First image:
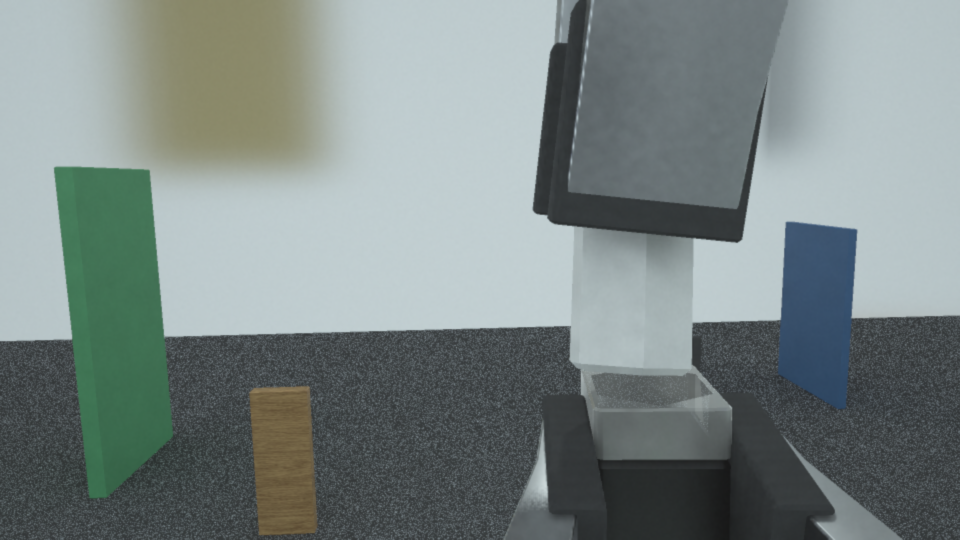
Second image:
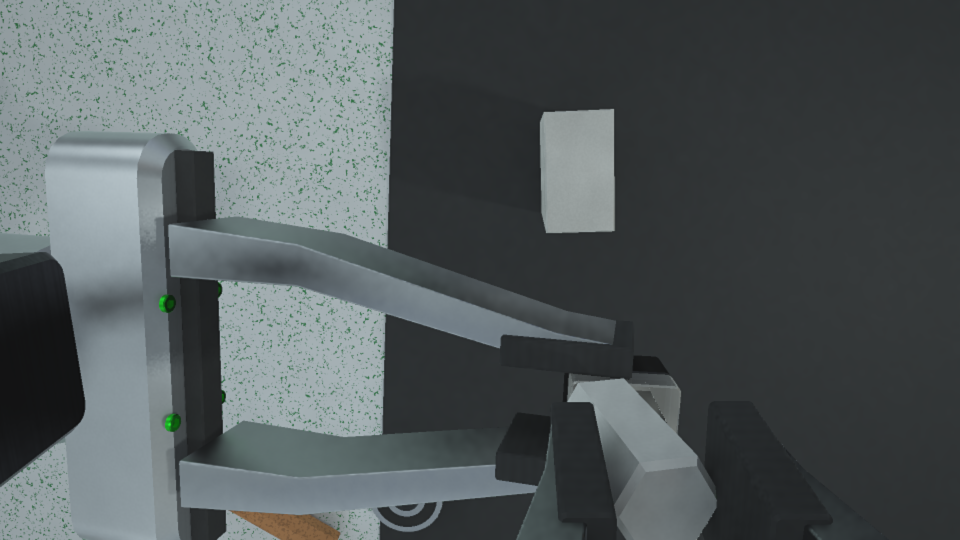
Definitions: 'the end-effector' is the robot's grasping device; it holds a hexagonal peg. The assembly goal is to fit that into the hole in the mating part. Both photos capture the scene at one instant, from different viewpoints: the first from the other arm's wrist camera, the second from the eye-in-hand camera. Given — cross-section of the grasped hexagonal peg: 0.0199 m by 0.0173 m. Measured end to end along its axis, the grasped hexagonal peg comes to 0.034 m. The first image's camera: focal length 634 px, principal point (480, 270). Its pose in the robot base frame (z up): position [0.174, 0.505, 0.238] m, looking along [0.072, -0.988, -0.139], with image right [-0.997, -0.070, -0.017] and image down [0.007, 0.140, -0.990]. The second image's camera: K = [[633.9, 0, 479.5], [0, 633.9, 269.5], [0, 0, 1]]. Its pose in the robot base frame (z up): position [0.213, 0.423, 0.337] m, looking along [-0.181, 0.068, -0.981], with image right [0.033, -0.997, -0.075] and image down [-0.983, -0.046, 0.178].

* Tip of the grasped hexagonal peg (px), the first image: (627, 371)
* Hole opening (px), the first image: (648, 384)
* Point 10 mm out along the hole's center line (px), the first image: (648, 326)
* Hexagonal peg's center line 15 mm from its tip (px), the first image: (629, 278)
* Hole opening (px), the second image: (623, 429)
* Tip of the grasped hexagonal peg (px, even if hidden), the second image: (598, 415)
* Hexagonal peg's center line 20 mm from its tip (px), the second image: (635, 464)
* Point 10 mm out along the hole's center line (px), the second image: (630, 449)
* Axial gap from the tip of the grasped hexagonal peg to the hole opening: 4 mm
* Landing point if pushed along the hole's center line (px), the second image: (596, 408)
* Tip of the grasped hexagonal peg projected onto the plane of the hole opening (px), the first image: (627, 396)
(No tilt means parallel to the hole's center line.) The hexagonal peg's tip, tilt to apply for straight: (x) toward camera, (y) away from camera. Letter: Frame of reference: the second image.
y
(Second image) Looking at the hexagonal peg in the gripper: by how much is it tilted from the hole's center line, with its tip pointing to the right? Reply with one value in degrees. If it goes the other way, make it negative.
-11
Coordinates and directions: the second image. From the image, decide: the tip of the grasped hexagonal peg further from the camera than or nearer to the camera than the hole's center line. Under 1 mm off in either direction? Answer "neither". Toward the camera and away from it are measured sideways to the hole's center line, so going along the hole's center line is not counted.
Nearer
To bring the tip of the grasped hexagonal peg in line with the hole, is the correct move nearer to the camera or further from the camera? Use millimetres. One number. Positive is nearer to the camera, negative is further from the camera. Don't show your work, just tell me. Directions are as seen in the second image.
-6
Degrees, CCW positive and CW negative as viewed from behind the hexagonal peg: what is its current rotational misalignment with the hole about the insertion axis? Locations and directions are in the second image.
4°
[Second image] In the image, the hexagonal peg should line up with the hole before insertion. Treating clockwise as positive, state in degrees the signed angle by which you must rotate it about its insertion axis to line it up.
+4°
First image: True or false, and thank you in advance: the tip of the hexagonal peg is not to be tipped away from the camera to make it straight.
False
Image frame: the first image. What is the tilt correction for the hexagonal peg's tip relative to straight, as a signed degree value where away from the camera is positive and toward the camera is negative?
+14°
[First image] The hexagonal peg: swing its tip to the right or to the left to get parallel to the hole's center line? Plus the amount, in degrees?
1° right
